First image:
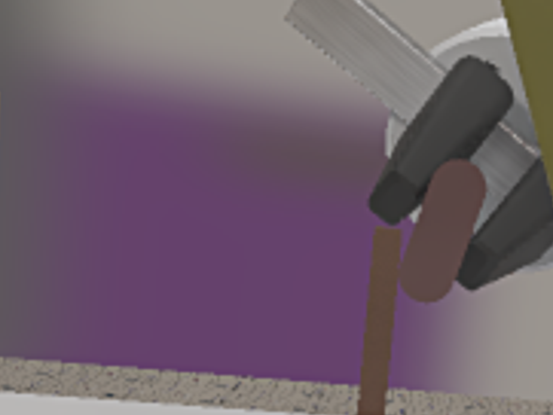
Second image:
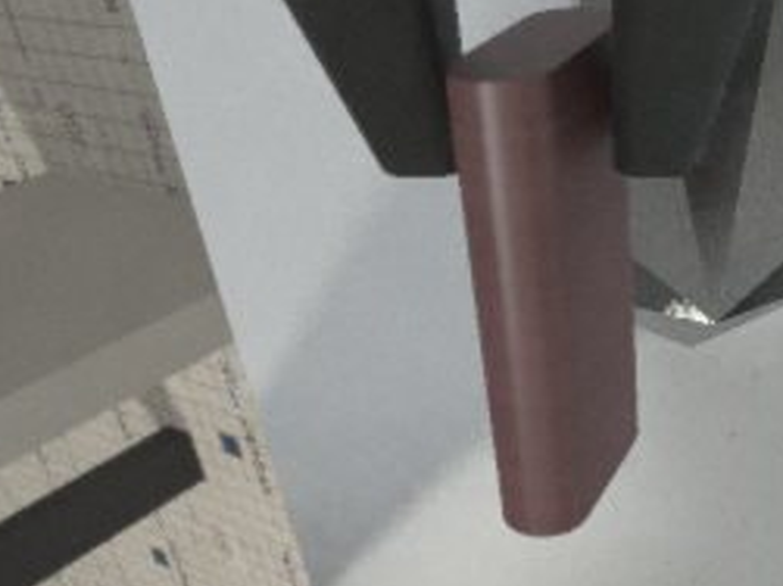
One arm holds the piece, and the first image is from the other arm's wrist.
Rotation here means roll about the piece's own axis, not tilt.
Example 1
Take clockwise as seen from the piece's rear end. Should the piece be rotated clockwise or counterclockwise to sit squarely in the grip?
counterclockwise
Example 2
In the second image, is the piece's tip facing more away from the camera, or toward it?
away
